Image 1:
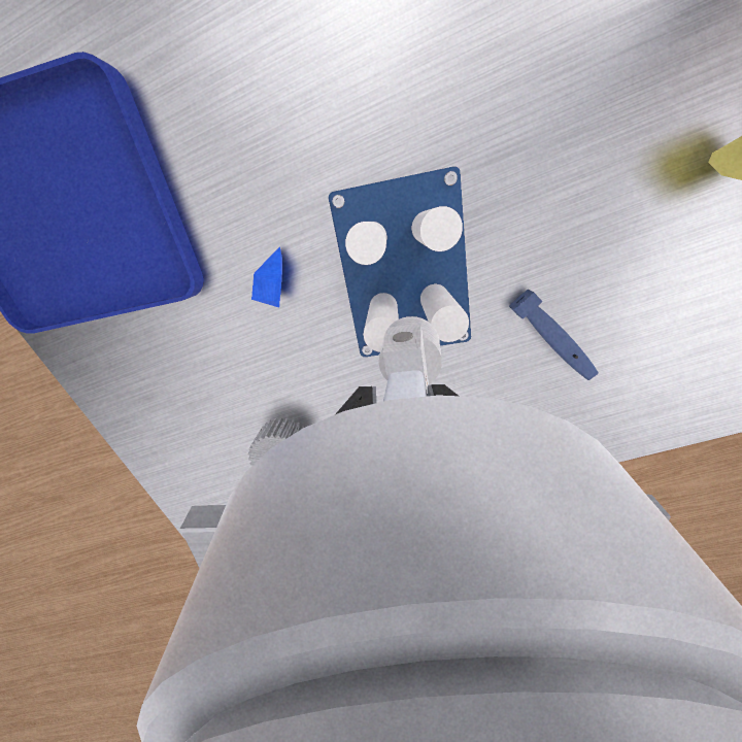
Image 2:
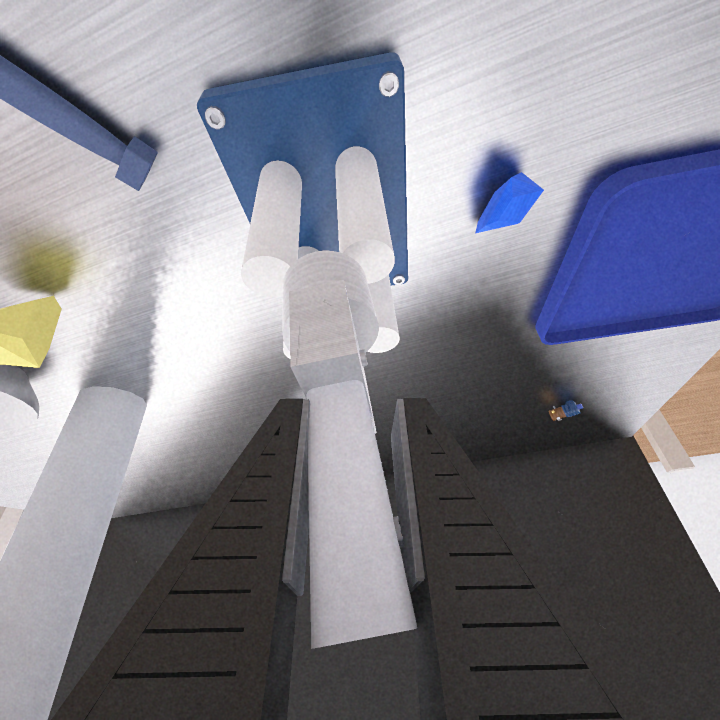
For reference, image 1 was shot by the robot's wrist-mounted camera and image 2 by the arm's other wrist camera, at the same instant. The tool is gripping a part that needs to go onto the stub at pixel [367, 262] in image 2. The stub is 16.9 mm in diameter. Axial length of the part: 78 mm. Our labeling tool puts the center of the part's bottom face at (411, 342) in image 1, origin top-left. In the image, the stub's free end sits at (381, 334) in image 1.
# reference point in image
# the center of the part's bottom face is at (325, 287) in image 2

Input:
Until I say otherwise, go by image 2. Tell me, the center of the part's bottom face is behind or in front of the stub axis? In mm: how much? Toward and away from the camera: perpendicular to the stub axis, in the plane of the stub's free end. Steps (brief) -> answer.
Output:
Image 2: leading end at (325, 287), stub at (367, 262)
Image 1: leading end at (411, 342), stub at (381, 334)
Let g be the gap along the axis, d the offset away from image 2's camera, and s the offset to the right in image 2
s ≈ -12.9 mm
In image 2 it looks 5.2 mm out along the axis: 0.64 g + 0.76 d + 0.07 s = 5.2
In image 1 it looks 2.6 mm out along the axis: 0.3 g - 0.95 d + 0.1 s = 2.6
Solving: g = 10.5 mm, d = -0.8 mm
Answer: 0.8 mm in front
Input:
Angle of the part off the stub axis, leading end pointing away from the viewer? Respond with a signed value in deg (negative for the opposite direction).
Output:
+5
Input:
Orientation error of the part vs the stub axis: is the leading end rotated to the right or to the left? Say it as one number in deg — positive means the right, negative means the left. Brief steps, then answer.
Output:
Leading end at (325, 287)
50 mm back along its center line: (346, 449)
If it were straight, that would be at (327, 460)
The difference has a component of 20.9 px to the right
At about 5.06 px/mm, that's 20.9 / 5.06 = 4.1 mm
Its tail end leans asin(4.1 / 50) = 5° that way, so its leading end points to the left
Answer: -5
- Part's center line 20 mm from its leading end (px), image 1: (409, 364)
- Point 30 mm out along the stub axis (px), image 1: (380, 358)
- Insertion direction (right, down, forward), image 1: [0.05, -0.40, 0.92]
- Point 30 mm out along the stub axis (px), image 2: (376, 340)
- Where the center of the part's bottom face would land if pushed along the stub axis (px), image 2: (325, 263)
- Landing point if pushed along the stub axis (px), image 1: (409, 335)
